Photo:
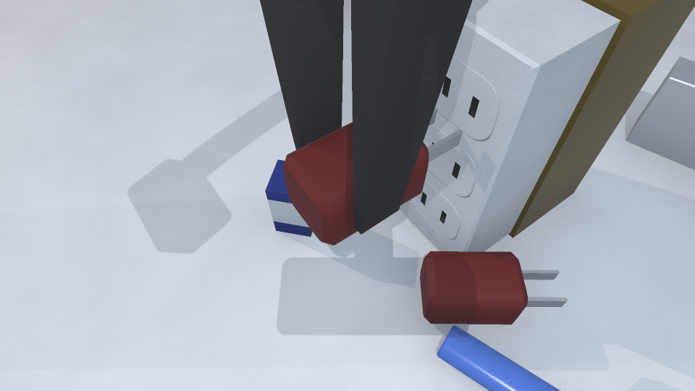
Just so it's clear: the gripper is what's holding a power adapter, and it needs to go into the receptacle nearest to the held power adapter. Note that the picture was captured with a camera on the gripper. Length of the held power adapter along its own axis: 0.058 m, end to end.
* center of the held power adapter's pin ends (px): (447, 125)
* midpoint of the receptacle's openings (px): (459, 96)
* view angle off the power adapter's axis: 55°
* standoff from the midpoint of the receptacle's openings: 4 mm
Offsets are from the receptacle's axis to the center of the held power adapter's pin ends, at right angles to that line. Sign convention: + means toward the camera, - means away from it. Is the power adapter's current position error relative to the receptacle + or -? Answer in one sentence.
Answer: The error is -.
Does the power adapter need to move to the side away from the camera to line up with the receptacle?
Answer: No
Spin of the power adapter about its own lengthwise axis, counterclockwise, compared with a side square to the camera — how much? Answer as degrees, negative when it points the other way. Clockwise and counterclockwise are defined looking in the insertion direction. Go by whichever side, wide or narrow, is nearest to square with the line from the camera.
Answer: 32
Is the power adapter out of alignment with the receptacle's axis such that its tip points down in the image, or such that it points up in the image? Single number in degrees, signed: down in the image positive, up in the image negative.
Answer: 1
